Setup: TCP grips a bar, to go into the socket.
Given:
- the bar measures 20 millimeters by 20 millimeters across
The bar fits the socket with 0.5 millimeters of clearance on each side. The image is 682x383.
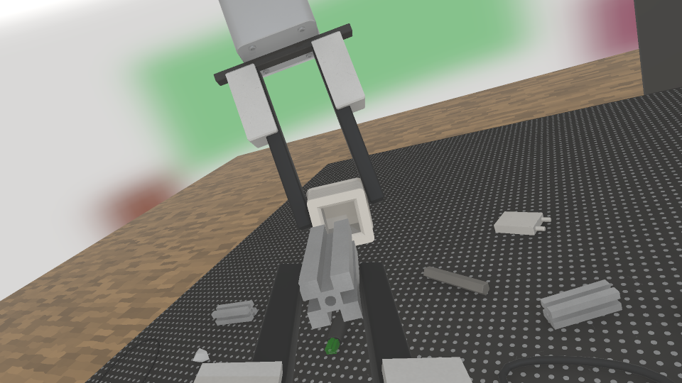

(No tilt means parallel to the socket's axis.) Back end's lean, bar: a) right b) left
b

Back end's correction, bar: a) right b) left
a

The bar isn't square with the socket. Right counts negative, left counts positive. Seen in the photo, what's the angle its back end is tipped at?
2°

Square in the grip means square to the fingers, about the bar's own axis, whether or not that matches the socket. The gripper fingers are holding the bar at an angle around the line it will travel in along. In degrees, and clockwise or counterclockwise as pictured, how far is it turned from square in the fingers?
15 degrees, counterclockwise

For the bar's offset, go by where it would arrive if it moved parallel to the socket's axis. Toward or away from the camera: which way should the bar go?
Away from the camera

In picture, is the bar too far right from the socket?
No

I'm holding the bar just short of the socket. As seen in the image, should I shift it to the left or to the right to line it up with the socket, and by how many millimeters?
To the right, 5 mm
